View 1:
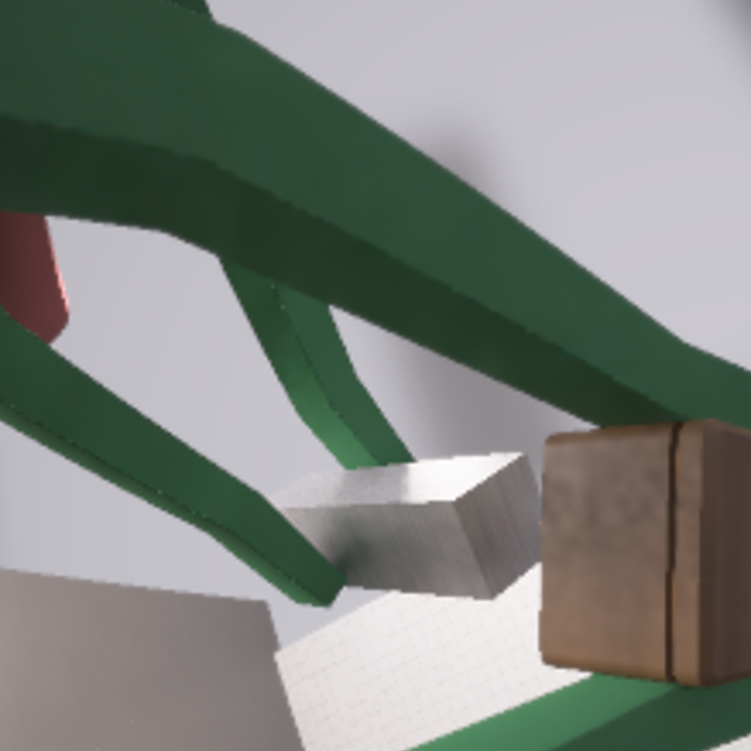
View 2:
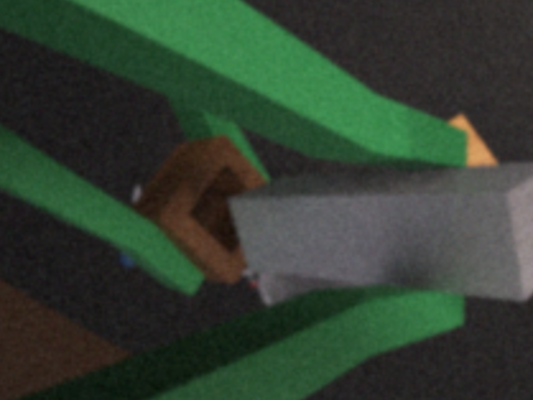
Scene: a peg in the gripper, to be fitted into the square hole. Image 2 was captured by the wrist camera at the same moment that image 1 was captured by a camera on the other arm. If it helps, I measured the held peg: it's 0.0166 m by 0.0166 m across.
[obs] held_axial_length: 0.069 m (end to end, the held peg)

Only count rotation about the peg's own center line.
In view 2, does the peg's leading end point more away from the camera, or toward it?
Away
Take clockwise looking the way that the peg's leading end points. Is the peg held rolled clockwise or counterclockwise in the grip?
Counterclockwise
